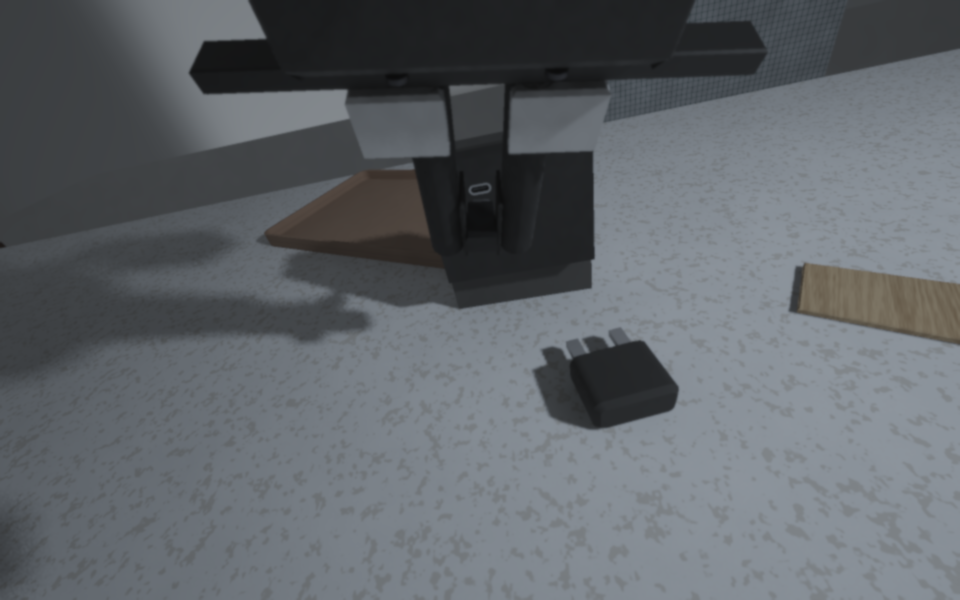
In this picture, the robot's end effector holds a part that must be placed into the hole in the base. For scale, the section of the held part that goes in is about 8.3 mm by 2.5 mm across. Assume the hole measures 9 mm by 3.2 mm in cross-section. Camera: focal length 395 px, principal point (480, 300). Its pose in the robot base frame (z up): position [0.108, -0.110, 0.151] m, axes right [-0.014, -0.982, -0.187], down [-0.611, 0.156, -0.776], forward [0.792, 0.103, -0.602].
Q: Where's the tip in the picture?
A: (480, 201)

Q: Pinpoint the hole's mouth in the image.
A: (480, 189)

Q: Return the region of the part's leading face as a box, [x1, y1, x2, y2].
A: [471, 198, 489, 204]

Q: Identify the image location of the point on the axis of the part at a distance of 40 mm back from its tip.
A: (481, 237)

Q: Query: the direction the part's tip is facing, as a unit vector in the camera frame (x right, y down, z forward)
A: [-0.01, -0.53, 0.85]

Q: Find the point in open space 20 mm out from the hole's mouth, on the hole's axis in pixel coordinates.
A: (480, 207)

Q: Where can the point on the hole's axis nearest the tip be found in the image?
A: (480, 202)

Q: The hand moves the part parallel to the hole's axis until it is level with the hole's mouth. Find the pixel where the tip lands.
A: (479, 188)

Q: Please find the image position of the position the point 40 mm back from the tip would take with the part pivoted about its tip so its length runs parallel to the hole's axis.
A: (482, 247)

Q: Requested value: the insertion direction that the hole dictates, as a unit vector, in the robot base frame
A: [1.00, 0.00, 0.00]

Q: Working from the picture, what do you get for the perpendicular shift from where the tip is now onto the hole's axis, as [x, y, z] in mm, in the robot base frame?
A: [0.0, 0.0, -0.3]

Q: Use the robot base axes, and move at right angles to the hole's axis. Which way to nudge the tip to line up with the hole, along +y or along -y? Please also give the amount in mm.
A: 0.0 mm

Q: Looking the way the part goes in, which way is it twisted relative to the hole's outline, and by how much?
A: Clockwise, 9°

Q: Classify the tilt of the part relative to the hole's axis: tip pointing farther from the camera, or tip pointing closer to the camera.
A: farther

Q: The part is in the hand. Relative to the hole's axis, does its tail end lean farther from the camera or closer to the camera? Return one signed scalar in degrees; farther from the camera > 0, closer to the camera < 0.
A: -6
